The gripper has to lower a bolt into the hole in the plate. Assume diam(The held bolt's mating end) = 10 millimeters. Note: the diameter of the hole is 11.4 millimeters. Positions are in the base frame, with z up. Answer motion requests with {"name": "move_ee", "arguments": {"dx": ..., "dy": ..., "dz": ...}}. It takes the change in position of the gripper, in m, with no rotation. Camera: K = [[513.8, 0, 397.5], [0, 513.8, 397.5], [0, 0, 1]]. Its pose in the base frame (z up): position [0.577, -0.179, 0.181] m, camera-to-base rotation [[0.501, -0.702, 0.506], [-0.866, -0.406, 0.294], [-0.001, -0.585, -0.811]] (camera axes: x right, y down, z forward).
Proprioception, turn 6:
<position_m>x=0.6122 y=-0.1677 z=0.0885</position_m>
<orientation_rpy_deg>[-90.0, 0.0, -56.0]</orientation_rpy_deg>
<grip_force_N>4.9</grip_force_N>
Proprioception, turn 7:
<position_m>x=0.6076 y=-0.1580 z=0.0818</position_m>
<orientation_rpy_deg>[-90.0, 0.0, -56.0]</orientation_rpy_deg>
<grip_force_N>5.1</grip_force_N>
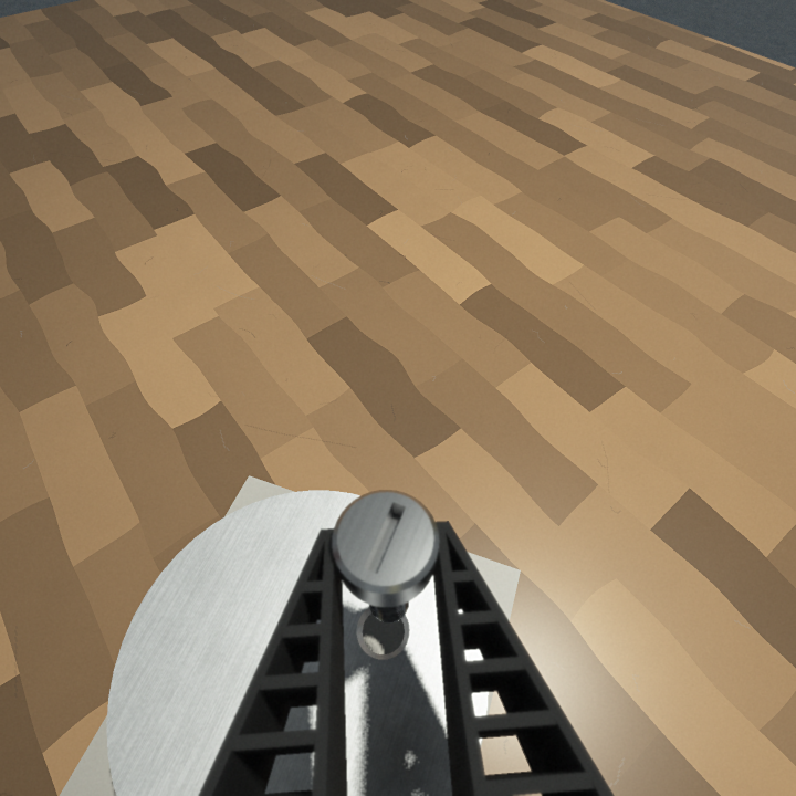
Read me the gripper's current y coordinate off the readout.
-0.1580
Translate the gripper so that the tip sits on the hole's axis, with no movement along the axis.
{"name": "move_ee", "arguments": {"dx": -0.0036, "dy": 0.0000, "dz": 0.0000}}
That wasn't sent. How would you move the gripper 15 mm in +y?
{"name": "move_ee", "arguments": {"dx": 0.0000, "dy": 0.0150, "dz": 0.0000}}
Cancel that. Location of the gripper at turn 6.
x=0.6122 y=-0.1677 z=0.0885
